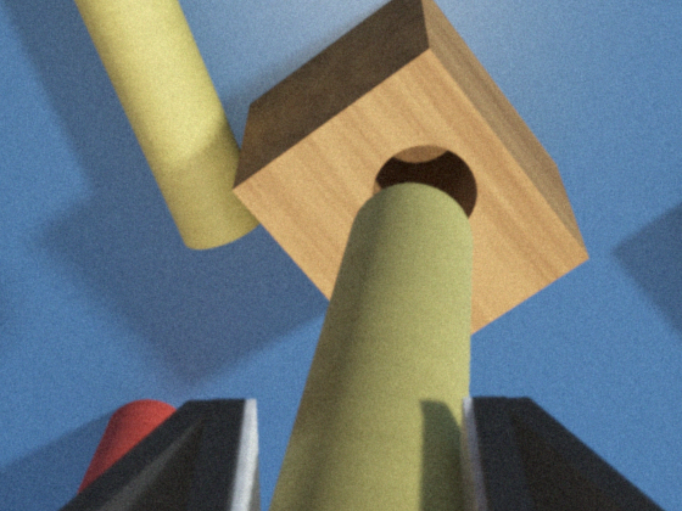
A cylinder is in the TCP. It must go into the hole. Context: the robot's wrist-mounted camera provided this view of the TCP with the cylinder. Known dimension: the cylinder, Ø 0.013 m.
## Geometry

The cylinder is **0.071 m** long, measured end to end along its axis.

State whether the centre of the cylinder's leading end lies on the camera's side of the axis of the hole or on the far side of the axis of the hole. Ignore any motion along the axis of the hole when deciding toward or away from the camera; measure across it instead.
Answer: camera's side
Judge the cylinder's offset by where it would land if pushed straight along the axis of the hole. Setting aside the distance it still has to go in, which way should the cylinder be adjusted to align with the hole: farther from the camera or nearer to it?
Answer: Farther
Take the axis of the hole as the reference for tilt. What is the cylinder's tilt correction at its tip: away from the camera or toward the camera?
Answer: The tip needs 7° toward the camera.
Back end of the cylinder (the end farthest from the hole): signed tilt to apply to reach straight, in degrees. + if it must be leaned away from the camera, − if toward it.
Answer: 7°
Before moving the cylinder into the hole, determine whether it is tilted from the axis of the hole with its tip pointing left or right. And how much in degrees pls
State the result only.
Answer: 5° right
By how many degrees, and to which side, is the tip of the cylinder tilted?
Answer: 5° to the right
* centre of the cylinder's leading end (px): (411, 242)
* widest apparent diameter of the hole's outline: 105 px
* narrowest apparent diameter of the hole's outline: 95 px
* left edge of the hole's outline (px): (372, 199)
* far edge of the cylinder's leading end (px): (416, 299)
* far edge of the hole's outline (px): (429, 241)
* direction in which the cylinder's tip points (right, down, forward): [0.06, -0.36, 0.93]
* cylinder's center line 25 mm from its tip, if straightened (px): (421, 366)
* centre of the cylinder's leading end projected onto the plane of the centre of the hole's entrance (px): (402, 138)
